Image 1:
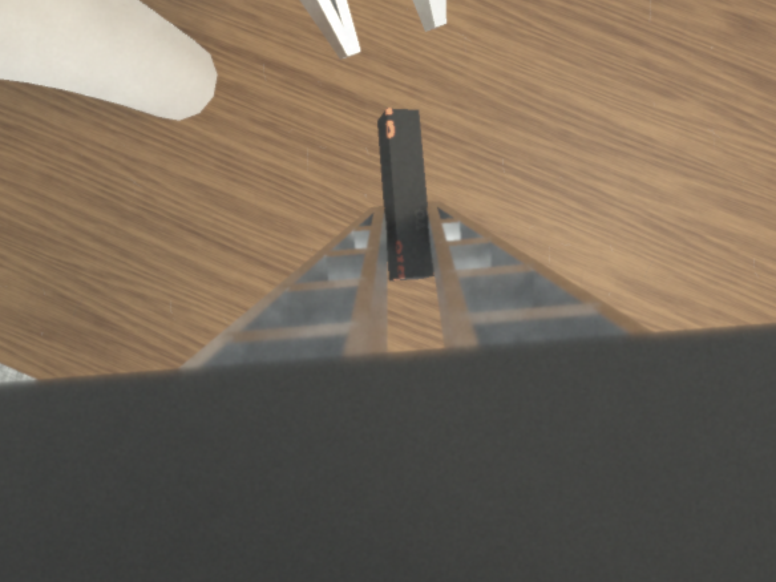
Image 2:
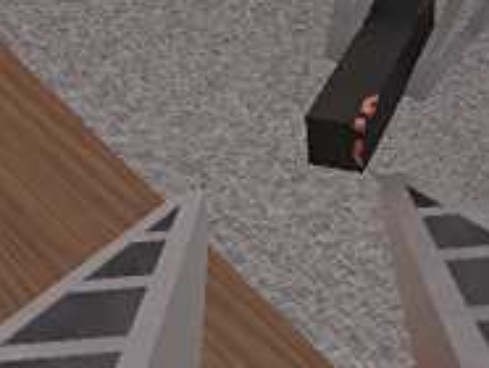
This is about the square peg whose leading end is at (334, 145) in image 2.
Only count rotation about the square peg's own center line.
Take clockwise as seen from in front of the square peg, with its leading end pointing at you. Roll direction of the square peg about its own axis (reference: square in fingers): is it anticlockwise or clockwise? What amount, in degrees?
anticlockwise, 21°
